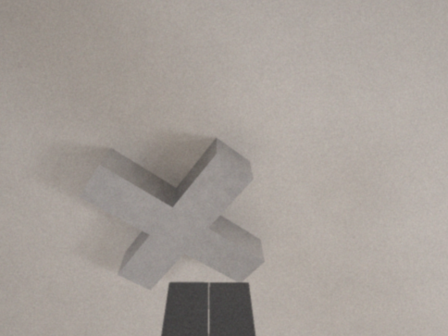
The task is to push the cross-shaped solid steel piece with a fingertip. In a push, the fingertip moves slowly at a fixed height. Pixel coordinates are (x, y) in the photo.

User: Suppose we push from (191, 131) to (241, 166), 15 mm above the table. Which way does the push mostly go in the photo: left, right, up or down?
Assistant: right

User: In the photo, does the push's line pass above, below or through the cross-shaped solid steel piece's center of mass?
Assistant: Above it

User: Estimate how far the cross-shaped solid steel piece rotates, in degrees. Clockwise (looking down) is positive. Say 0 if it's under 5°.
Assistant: 19
